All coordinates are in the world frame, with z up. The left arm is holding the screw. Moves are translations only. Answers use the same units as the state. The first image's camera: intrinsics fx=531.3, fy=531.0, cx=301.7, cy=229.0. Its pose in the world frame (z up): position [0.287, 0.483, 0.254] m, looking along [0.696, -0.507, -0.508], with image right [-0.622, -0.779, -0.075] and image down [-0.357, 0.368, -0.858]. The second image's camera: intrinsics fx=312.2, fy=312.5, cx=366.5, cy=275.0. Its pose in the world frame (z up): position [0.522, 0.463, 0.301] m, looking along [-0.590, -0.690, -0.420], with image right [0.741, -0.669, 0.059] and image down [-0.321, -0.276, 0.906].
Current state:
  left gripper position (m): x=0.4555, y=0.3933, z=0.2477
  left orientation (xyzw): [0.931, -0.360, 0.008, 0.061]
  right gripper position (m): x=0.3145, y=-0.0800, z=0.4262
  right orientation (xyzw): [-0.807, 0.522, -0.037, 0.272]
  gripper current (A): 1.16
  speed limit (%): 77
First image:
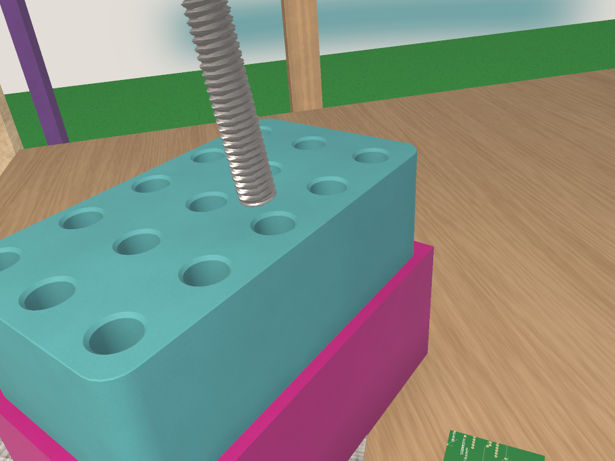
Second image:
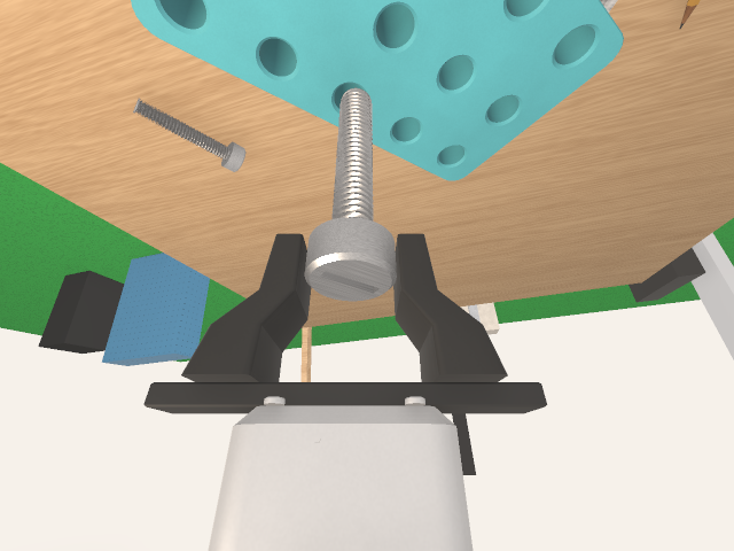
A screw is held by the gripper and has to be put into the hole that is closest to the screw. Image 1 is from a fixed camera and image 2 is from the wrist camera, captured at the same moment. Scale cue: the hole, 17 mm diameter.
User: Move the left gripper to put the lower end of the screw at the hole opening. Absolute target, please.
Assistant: x=0.4494, y=0.3909, z=0.2373

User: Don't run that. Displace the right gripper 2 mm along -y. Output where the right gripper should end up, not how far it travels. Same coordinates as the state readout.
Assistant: x=0.3145, y=-0.0820, z=0.4262
